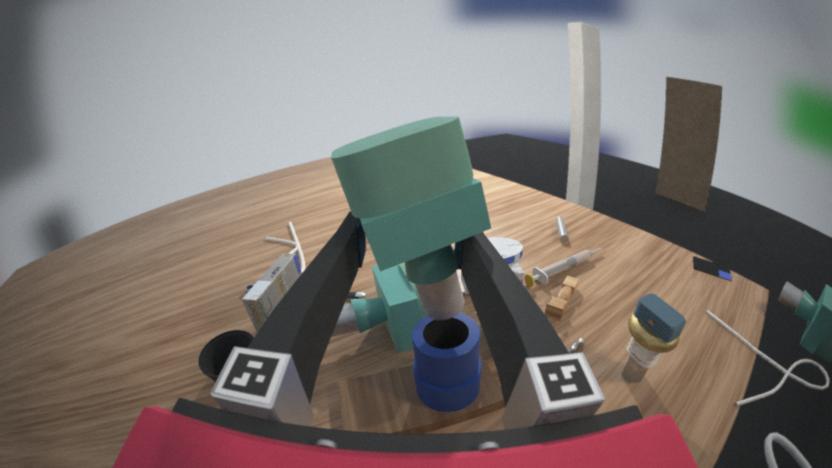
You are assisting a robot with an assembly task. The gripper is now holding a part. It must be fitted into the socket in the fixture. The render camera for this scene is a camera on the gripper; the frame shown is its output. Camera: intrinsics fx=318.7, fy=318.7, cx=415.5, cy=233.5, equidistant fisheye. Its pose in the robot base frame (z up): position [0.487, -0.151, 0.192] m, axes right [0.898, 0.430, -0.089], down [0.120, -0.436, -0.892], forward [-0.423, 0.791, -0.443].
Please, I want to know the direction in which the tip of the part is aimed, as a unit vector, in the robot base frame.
[0.19, 0.06, -0.98]

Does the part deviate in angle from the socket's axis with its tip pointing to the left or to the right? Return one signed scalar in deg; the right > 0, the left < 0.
11

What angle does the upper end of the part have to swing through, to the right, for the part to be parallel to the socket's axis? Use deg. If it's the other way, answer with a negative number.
11

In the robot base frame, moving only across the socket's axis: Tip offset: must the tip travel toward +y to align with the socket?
no

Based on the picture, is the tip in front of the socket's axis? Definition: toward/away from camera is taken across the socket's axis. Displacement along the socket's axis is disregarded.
no

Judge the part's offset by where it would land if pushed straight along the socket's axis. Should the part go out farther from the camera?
No

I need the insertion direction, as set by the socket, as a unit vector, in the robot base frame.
[0.00, 0.00, -1.00]

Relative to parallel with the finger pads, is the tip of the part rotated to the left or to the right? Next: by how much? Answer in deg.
18° right

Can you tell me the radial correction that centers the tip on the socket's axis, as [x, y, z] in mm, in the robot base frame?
[3.1, -7.2, 0.0]

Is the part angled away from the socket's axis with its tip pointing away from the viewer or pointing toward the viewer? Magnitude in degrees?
1° toward

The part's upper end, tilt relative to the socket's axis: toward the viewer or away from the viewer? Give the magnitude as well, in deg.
1° away

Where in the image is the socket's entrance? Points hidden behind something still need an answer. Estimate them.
(445, 332)

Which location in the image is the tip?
(444, 307)

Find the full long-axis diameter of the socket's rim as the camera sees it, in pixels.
46

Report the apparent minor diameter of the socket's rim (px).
32

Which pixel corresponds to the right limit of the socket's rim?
(468, 331)

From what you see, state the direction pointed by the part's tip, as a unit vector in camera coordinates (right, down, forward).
[0.28, 0.87, 0.40]

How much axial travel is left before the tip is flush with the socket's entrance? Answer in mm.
12.4 mm

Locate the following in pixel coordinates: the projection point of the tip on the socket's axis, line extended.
(445, 316)

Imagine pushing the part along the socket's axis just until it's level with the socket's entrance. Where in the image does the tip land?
(445, 323)
